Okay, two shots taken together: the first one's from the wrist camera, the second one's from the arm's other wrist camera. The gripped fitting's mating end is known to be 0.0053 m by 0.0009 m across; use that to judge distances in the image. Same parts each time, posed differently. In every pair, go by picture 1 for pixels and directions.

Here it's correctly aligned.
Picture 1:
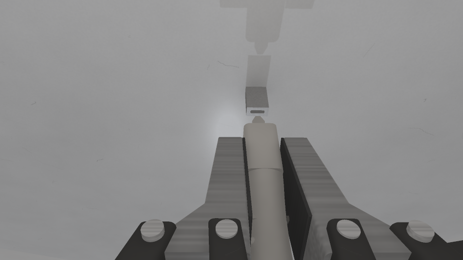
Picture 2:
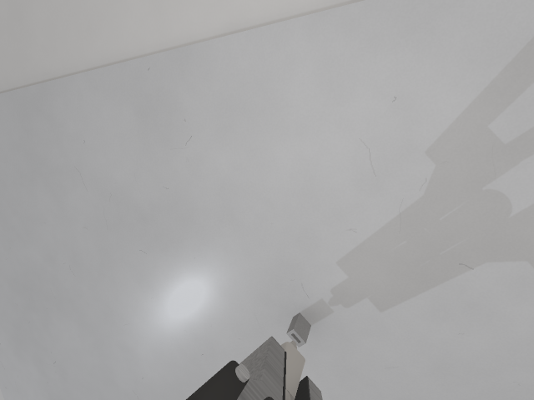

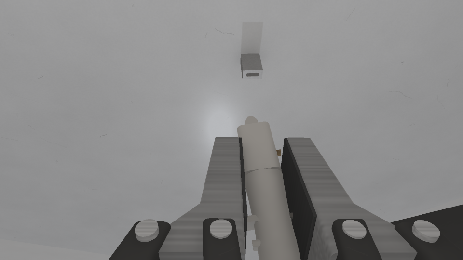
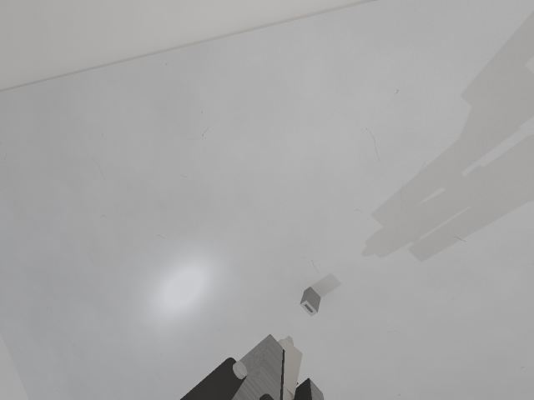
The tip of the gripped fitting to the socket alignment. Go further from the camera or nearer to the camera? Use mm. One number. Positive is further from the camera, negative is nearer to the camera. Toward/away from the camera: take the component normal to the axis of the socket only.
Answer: -3
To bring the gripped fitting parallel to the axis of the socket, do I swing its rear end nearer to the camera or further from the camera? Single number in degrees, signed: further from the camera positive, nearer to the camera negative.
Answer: -1
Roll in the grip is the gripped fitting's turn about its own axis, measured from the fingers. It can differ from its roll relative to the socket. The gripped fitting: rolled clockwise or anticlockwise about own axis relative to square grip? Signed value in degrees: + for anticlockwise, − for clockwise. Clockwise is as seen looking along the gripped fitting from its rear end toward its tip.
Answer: 7
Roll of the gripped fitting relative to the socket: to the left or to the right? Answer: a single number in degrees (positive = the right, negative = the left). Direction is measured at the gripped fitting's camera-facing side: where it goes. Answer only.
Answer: -7
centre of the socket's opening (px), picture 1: (252, 74)

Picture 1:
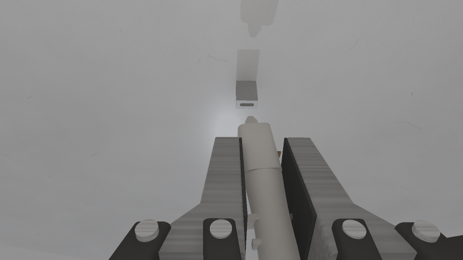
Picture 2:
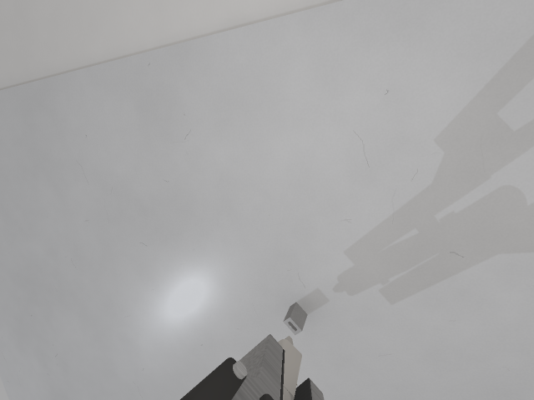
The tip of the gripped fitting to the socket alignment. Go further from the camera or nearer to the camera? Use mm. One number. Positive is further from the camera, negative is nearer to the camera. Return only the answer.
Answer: 0
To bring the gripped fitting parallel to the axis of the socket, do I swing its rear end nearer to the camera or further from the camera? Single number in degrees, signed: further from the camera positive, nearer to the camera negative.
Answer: -1
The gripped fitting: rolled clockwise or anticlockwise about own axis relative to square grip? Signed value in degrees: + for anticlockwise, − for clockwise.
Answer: 0
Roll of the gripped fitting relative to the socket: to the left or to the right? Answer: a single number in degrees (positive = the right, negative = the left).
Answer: 0
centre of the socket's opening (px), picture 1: (246, 104)

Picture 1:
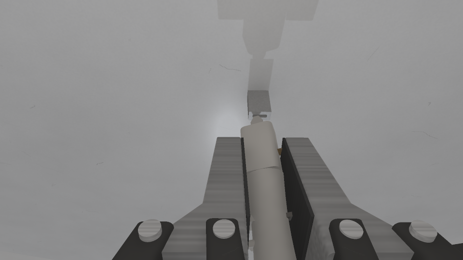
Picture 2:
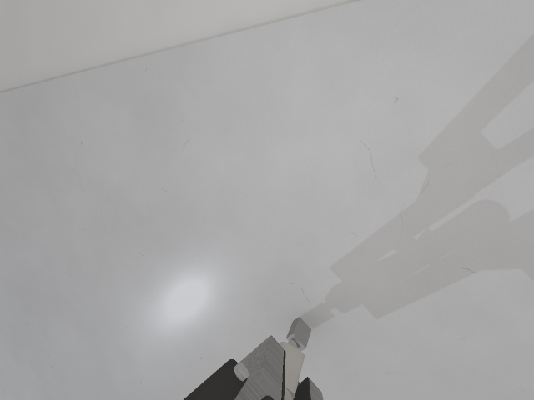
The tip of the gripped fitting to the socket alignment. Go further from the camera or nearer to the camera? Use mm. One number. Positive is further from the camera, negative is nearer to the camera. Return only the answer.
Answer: 0
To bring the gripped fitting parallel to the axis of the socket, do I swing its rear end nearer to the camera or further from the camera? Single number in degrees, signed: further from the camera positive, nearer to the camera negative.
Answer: 0
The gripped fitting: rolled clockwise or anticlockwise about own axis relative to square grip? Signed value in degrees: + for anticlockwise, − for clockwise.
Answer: 20
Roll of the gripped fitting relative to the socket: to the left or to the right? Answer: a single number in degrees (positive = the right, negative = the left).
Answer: -20
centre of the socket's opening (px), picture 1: (259, 116)

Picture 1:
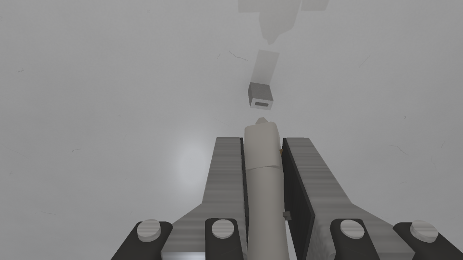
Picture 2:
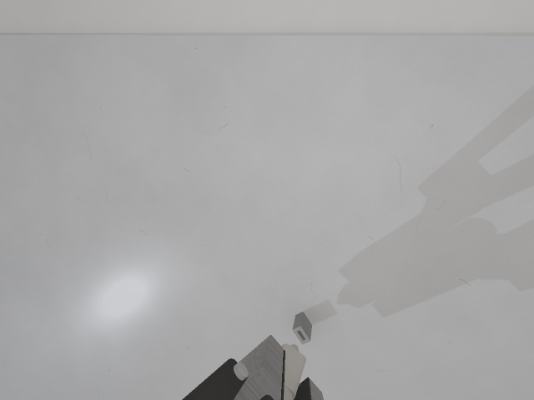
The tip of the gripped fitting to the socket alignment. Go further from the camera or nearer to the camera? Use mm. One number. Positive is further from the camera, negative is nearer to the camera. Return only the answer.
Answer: -2
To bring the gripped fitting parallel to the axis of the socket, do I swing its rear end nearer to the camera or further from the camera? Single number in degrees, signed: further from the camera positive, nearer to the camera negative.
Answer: -5
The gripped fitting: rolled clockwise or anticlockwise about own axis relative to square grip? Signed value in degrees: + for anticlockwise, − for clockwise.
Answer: 19
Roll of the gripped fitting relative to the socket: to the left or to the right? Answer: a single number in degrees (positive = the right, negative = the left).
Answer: -29
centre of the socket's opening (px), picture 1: (261, 104)
